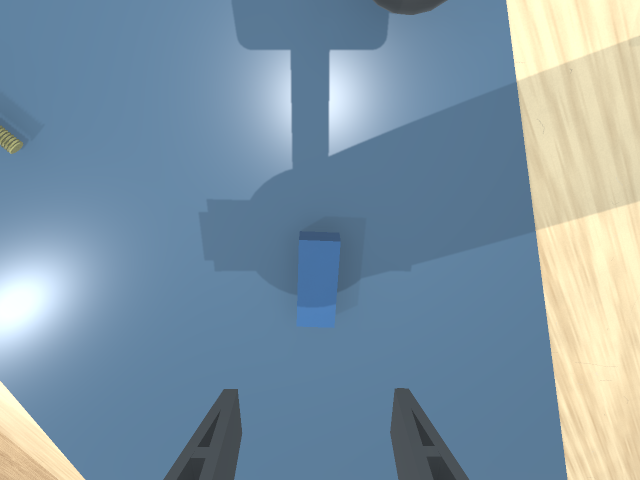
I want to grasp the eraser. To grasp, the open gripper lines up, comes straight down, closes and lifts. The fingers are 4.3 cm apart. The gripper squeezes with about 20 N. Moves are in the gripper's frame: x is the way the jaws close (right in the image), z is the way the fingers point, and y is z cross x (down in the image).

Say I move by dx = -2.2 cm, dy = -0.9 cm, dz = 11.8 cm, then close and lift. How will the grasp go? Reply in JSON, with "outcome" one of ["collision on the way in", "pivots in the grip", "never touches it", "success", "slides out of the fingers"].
{"outcome": "collision on the way in"}
